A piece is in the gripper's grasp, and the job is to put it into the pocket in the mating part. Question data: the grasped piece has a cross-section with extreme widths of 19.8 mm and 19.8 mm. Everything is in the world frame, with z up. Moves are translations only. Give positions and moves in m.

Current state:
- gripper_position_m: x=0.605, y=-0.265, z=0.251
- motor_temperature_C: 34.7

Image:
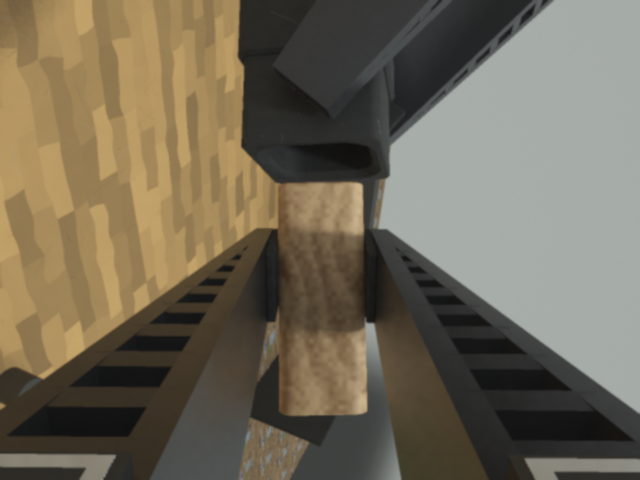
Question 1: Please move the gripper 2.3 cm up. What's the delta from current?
x=0.000, y=0.000, z=0.023
